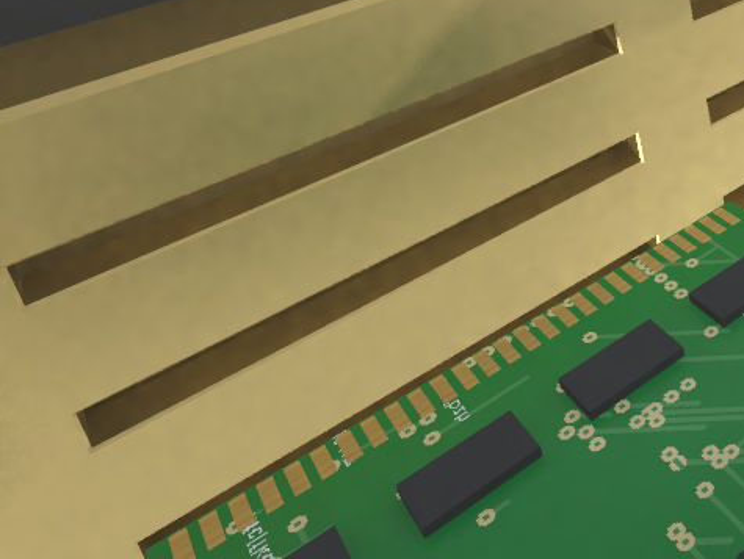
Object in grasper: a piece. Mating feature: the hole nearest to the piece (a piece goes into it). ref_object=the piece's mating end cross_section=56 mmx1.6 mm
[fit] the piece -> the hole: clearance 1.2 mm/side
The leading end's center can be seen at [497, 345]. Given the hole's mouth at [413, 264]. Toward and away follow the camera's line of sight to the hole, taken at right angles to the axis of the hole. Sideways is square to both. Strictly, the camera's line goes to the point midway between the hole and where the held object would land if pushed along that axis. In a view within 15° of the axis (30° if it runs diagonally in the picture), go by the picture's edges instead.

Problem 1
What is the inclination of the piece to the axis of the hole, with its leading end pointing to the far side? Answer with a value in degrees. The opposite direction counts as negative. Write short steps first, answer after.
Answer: Leading end at [497, 345]
20 mm back along its center line: [610, 472]
If it were straight, that would be at [608, 464]
The difference has a component of 6.3 px to the far side
At about 8.7 px/mm, that's 6.3 / 8.7 = 0.7 mm
Its back end leans asin(0.7 / 20) = 2° that way, so its leading end points to the near side
Answer: -2

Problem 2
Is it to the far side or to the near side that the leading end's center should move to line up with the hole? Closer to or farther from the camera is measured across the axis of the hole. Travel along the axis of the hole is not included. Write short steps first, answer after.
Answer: Leading end at [497, 345], hole at [413, 264]
Gap along the axis ≈ 18.6 mm
Pushed straight in, it lands at [423, 265]
Its miss has a component of 7.9 px to the far side
Scale that way ≈ 7.72 px/mm
Offset = 7.9 / 7.72 = 1.0 mm
Answer: near side

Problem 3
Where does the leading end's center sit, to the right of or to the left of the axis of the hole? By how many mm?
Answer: right, 0.6 mm

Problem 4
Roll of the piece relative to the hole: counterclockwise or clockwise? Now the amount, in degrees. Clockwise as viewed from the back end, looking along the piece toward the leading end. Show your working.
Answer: Across its leading end, its midline runs from [160, 548] to [723, 209]
Matched to the hole, that would run from [160, 548] to [723, 209]
So it's rolled about 0°
Answer: 0 degrees
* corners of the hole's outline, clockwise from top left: [76, 415], [636, 135], [642, 162], [92, 449]
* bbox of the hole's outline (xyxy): [76, 135, 642, 449]
